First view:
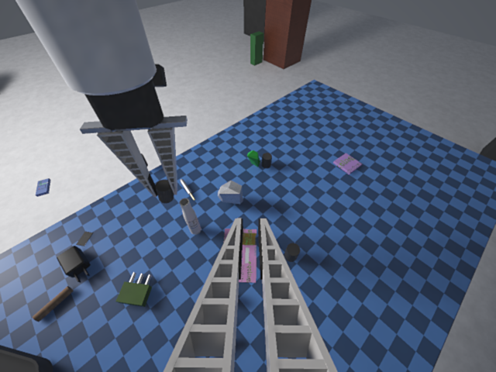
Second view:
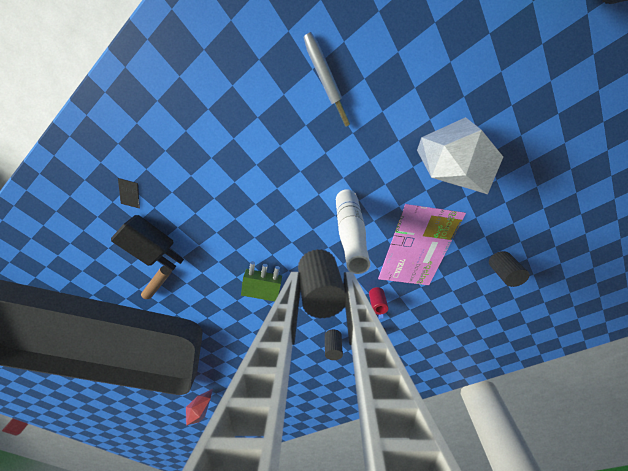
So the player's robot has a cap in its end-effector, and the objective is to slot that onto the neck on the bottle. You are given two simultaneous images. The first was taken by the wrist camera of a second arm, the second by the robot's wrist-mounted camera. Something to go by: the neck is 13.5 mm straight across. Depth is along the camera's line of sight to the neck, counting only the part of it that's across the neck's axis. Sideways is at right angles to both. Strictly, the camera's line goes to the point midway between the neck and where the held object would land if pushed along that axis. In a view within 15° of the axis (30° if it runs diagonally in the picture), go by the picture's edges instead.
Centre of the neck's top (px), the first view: [184, 201]

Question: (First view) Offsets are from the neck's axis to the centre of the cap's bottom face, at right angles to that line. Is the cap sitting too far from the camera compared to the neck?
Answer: Yes

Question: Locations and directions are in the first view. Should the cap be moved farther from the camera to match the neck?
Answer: No
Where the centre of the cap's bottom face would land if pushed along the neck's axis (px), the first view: [167, 200]
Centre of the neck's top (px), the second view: [358, 265]
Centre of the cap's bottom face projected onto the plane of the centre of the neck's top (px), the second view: [317, 257]
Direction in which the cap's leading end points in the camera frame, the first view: [-0.15, 0.62, 0.77]

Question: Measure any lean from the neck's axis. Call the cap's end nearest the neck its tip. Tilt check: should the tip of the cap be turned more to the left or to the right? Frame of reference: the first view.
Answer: right

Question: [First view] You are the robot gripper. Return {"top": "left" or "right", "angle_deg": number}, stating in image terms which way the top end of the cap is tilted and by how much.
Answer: {"top": "right", "angle_deg": 8}
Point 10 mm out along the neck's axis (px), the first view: [182, 197]
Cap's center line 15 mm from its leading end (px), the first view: [164, 190]
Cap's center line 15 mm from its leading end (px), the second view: [321, 284]
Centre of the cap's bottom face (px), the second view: [317, 264]
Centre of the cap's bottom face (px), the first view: [166, 197]
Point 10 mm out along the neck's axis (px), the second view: [360, 277]
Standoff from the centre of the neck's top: 6.8 mm

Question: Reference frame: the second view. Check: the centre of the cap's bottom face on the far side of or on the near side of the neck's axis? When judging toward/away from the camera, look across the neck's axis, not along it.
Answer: Near side

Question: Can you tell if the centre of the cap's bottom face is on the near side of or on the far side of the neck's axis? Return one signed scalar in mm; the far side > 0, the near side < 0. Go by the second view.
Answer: -8.0
